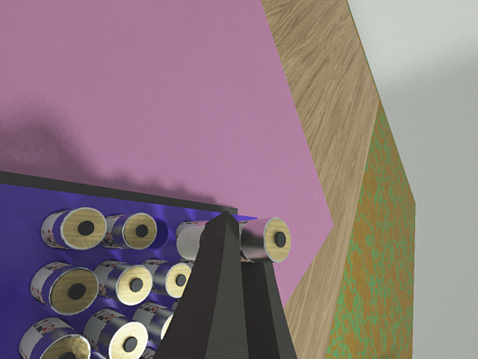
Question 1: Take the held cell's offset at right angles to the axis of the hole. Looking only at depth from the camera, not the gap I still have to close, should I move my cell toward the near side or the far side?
Toward the near side.
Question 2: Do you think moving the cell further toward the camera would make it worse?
No
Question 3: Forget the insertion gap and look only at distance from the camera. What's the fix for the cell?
Move it toward the camera.
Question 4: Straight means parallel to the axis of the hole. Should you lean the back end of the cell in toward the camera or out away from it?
away
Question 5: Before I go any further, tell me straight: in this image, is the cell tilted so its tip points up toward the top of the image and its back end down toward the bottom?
No
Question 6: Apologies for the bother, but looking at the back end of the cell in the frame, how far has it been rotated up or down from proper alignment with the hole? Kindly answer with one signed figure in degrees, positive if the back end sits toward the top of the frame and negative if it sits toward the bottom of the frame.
+2°
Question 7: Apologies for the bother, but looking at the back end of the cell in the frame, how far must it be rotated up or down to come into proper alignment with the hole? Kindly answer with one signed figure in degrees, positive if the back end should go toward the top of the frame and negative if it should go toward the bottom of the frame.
-2°
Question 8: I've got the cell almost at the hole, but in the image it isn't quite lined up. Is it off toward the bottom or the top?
bottom
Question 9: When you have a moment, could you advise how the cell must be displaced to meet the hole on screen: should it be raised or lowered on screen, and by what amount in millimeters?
Raised, 4 mm
